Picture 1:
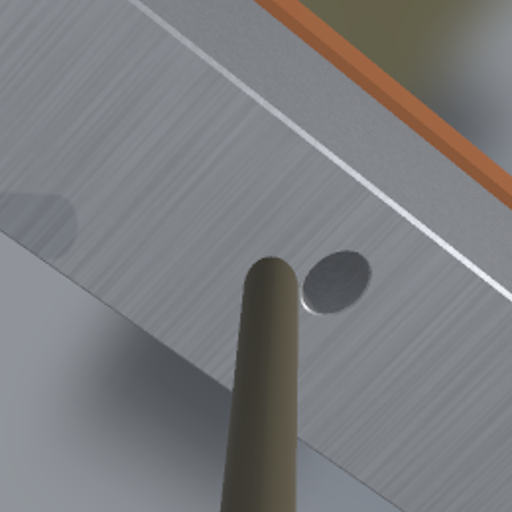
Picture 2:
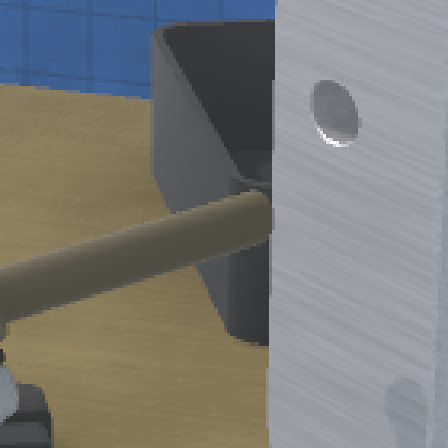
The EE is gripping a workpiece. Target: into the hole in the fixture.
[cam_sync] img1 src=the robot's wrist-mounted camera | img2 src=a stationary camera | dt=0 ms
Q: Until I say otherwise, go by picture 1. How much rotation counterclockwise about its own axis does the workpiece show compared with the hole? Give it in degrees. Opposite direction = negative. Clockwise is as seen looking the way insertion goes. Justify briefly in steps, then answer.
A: Across its tip, its midline runs from (243, 290) to (298, 291)
Matched to the hole, that would run from (250, 274) to (291, 307)
So it's rolled about 41° counterclockwise
So: 41
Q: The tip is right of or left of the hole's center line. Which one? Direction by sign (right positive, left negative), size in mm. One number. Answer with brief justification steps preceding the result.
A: Tip at (271, 290), hole at (336, 283)
Gap along the axis ≈ 10.7 mm
Pushed straight in, it lands at (268, 234)
Its miss has a component of 62.2 px left
Scale that way ≈ 8.54 px/mm
Offset = 62.2 / 8.54 = 7.3 mm
So: -7.3
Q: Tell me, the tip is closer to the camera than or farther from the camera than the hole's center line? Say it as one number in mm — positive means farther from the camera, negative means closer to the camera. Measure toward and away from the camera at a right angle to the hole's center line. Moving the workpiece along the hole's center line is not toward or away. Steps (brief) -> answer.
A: Picture 1: tip at (271, 290), hole at (336, 283)
Picture 2: tip at (255, 217), hole at (333, 112)
Let g be the gap along the axis, d the offset away from picture 1's camera, and s the offset to the right in picture 1
s ≈ -7.3 mm
In picture 1 it looks -0.4 mm out along the axis: 0.58 g + 0.82 d + 0.04 s = -0.4
In picture 2 it looks 10.9 mm out along the axis: 0.82 g - 0.52 d + 0.24 s = 10.9
Solving: g = 10.6 mm, d = -7.6 mm
So: -7.6
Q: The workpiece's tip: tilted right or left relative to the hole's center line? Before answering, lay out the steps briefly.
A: Tip at (271, 290)
20 mm back along its center line: (262, 430)
If it were straight, that would be at (278, 434)
The difference has a component of 14.9 px left
At about 11.7 px/mm, that's 14.9 / 11.7 = 1.3 mm
Its tail end leans asin(1.3 / 20) = 4° that way, so its tip points right
So: right
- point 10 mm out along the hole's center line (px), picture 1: (344, 340)
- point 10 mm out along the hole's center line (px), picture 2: (261, 127)
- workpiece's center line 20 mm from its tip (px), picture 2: (108, 263)
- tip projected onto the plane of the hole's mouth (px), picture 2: (331, 200)
